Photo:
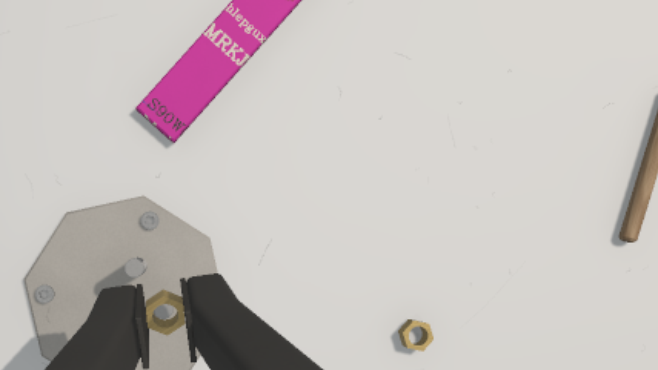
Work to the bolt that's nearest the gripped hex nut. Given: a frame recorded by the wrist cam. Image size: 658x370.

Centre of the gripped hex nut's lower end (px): [165, 308]
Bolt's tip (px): [163, 309]
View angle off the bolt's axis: 5.6°
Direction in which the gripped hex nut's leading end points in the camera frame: [-0.09, -0.33, 0.94]
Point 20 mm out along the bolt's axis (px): [162, 316]
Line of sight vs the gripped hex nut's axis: 23.6°
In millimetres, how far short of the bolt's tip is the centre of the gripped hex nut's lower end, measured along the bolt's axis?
Unclear when looking along the axis: roughly 17 to 37 mm. A look from the side would help.
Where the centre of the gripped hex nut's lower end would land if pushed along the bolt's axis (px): [166, 300]
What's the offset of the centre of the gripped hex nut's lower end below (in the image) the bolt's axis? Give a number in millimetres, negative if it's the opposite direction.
-3
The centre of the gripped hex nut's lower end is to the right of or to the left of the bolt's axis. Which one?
Right
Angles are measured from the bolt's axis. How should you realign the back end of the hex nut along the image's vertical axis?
Tilt it up
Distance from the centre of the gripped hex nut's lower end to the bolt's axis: 3 mm
